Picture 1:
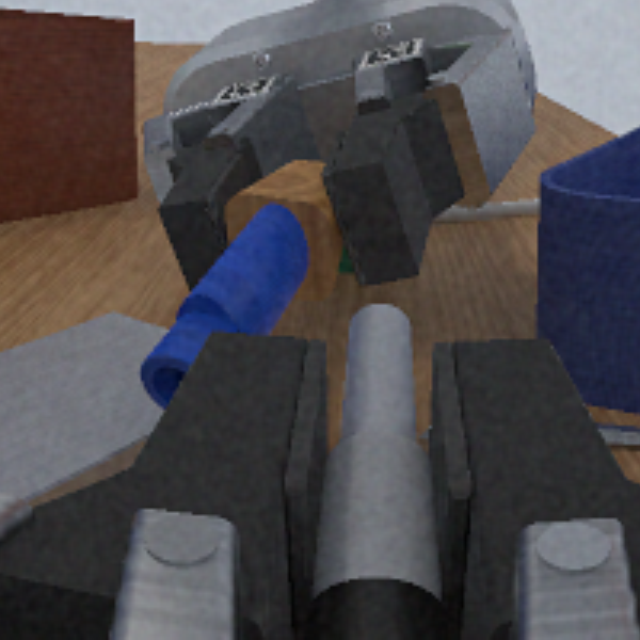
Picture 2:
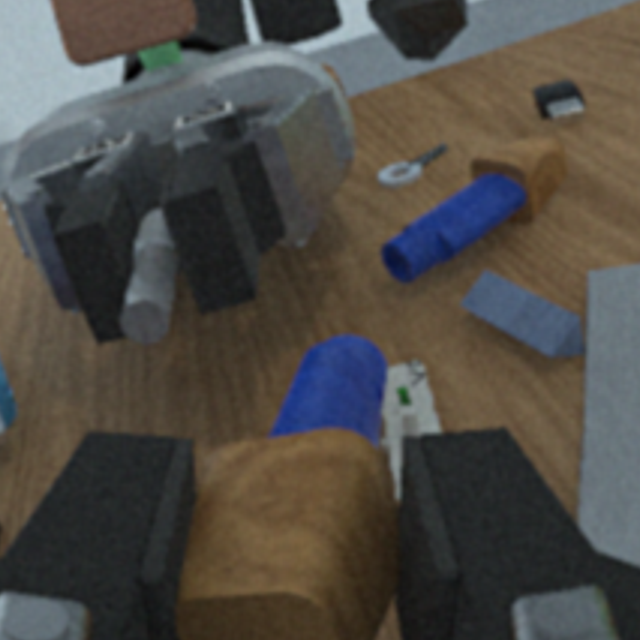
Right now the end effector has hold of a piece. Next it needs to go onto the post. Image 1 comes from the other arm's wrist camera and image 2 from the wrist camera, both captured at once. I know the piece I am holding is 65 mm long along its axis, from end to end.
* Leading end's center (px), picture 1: (177, 388)
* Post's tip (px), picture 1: (380, 329)
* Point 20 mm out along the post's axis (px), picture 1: (381, 265)
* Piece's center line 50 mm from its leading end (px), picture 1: (293, 228)
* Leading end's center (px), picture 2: (348, 370)
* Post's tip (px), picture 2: (144, 322)
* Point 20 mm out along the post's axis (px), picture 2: (133, 379)
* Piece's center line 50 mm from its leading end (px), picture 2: (293, 557)
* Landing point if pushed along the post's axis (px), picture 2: (342, 352)
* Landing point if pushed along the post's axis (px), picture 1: (167, 413)

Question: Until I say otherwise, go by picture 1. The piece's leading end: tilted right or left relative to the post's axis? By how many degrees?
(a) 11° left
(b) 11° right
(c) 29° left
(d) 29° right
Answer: a

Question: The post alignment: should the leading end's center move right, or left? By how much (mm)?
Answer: Right, 24 mm

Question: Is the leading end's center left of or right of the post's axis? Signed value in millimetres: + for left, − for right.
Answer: 24

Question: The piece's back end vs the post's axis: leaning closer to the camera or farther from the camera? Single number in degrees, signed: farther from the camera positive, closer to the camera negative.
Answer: -11

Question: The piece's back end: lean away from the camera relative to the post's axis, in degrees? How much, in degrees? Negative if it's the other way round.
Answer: -11

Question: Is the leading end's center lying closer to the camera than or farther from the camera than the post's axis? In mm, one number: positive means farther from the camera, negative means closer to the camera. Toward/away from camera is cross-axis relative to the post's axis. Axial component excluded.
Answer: 22

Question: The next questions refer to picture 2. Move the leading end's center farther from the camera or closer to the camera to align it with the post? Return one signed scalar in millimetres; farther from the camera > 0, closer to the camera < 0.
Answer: -8

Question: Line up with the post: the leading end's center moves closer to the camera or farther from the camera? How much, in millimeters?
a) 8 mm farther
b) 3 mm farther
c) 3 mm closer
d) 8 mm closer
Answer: d
